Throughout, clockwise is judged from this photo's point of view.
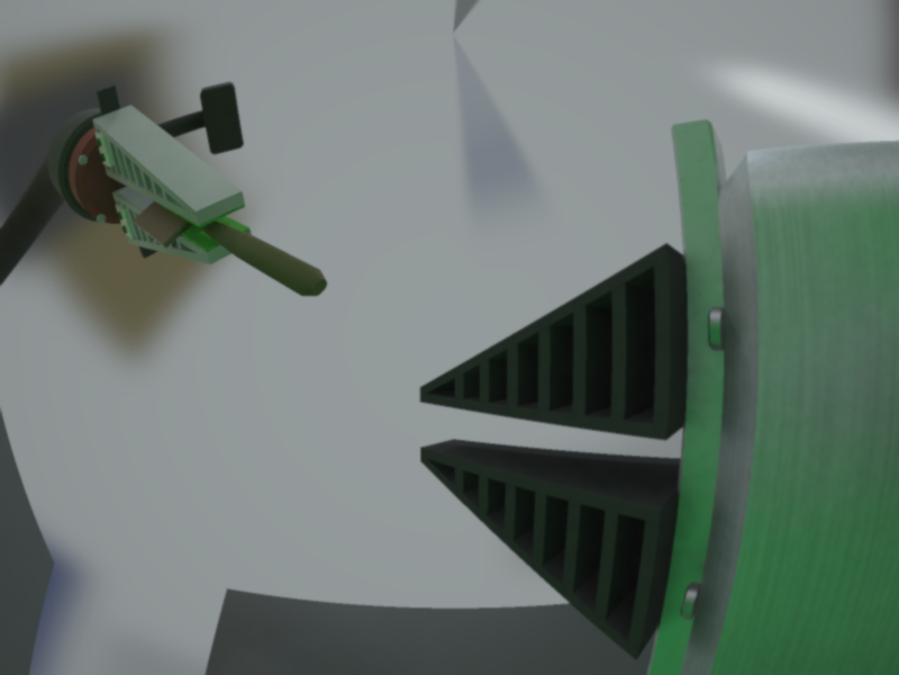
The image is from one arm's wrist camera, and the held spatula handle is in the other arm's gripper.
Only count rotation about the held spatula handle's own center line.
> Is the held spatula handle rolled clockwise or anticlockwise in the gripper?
Anticlockwise

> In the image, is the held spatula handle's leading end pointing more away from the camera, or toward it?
Toward

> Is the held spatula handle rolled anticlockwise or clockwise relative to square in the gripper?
Anticlockwise
